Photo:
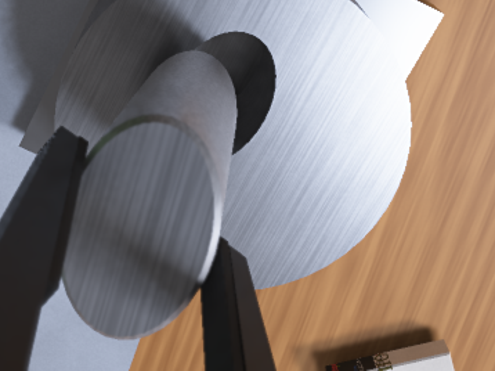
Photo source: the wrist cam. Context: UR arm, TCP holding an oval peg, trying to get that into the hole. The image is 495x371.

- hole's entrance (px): (218, 99)
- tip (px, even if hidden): (182, 124)
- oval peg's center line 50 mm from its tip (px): (156, 185)
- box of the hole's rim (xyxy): [162, 32, 275, 164]
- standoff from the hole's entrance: 11 mm
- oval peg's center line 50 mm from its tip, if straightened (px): (179, 227)
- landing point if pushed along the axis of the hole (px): (183, 108)
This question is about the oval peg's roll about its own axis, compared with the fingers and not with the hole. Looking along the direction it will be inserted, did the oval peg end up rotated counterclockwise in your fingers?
Yes
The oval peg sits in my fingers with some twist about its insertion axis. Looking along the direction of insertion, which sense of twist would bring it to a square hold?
Clockwise
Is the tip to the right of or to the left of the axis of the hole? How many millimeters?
left, 10 mm
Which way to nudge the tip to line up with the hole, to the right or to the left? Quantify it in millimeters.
right, 10 mm
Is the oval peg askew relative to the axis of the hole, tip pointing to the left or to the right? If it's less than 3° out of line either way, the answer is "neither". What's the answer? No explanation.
right
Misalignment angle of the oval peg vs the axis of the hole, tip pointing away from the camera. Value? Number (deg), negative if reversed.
10
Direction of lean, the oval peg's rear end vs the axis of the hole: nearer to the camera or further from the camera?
nearer
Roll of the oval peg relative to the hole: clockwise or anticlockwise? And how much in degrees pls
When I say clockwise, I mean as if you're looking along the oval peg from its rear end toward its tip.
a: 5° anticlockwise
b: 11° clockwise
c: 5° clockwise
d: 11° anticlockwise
d
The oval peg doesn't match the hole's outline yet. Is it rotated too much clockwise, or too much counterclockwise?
It's rotated too much counterclockwise.
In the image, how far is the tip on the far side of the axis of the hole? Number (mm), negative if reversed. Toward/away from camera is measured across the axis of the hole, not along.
3
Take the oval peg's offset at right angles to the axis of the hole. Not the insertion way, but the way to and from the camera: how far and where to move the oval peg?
3 mm closer to the camera
